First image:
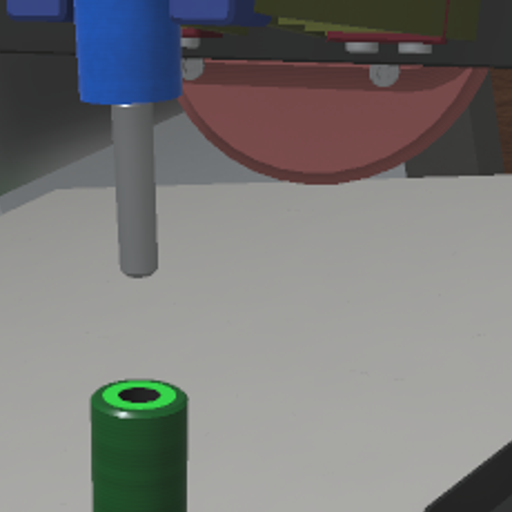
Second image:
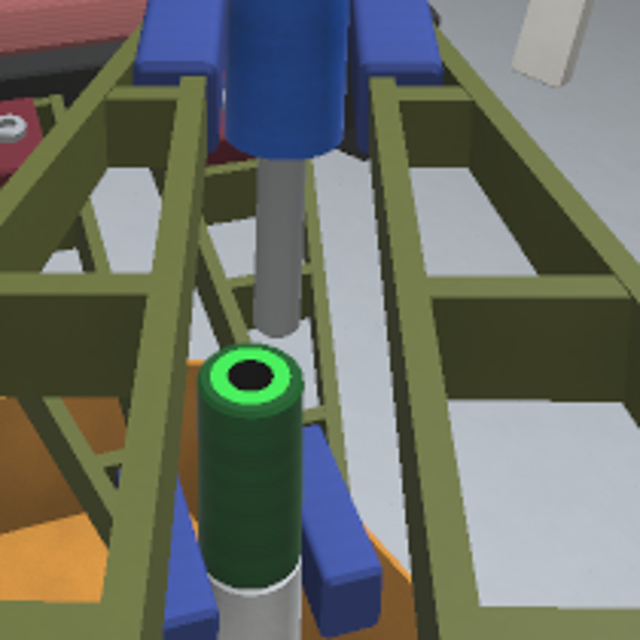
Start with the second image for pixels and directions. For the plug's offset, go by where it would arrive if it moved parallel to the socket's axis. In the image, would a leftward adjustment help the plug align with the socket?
Yes
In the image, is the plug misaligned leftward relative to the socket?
No
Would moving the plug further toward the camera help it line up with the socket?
No
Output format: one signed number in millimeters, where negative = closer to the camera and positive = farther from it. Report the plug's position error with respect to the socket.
-7.2
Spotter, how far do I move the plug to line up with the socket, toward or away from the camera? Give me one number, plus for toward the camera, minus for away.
-7.2 mm
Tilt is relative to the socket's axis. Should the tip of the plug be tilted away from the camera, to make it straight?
Yes
